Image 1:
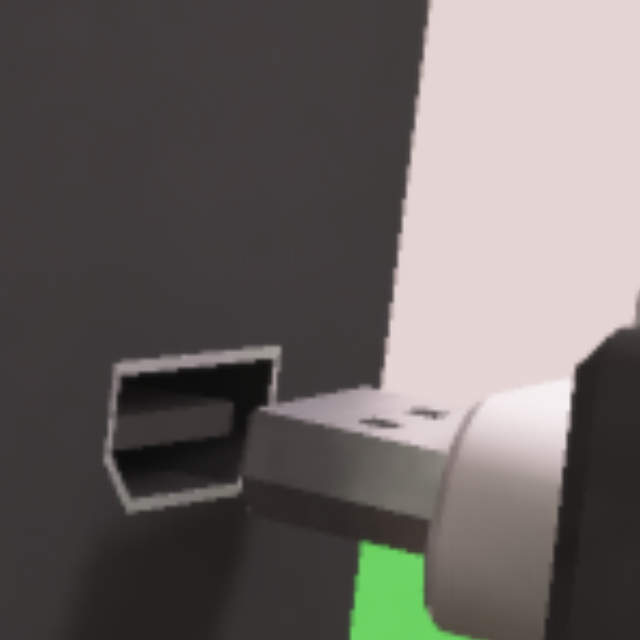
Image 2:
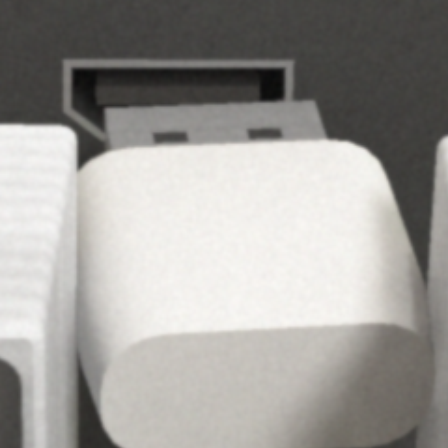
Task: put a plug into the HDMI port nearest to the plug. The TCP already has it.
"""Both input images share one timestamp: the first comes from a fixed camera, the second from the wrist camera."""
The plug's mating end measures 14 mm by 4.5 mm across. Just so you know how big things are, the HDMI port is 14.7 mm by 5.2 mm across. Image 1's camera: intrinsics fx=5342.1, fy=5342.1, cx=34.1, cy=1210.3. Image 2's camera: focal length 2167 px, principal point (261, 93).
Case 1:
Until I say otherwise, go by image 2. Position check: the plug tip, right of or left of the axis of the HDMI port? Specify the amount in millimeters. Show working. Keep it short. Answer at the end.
Tip at (209, 131), HDMI port at (178, 100)
Gap along the axis ≈ 3.9 mm
Pushed straight in, it lands at (207, 106)
Its miss has a component of 29.3 px right
Scale that way ≈ 14.59 px/mm
Offset = 29.3 / 14.59 = 2.0 mm
Final answer: 2.0 mm right
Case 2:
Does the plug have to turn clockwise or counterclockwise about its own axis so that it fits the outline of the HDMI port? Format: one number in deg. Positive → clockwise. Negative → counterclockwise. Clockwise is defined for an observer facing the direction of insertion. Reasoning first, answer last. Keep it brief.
Across its tip, its midline runs from (104, 136) to (312, 127)
Matched to the HDMI port, that would run from (104, 136) to (312, 127)
So it's rolled about 0°
Final answer: 0
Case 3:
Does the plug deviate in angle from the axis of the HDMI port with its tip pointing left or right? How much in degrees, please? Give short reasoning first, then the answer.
Tip at (209, 131)
20 mm back along its center line: (249, 304)
If it were straight, that would be at (217, 286)
The difference has a component of 31.4 px right
At about 16.97 px/mm, that's 31.4 / 16.97 = 1.9 mm
Its rear end leans asin(1.9 / 20) = 5° that way, so its tip points left
Final answer: 5° left
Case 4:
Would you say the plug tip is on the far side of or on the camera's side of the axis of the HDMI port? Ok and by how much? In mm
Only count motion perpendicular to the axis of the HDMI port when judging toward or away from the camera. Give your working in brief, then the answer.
Image 2: tip at (209, 131), HDMI port at (178, 100)
Image 1: tip at (296, 450), HDMI port at (190, 428)
Let g be the gap along the axis, d the offset away from image 2's camera, and s the offset to the right in image 2
s ≈ 2.0 mm
In image 2 it looks 2.1 mm out along the axis: 0.44 g + 0.9 d - 0.01 s = 2.1
In image 1 it looks 4.4 mm out along the axis: 0.91 g + 0.07 d + 0.41 s = 4.4
Solving: g = 3.9 mm, d = 0.4 mm
Final answer: 0.4 mm to the far side
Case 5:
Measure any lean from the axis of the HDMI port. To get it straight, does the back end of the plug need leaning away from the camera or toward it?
Toward the camera
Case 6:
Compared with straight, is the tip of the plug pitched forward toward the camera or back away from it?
The tip is pitched forward toward the camera.
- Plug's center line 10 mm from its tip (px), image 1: (526, 503)
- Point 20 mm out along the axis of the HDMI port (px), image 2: (181, 247)
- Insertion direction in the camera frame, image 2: [-0.05, -0.44, 0.90]
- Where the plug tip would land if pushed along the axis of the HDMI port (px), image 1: (211, 435)
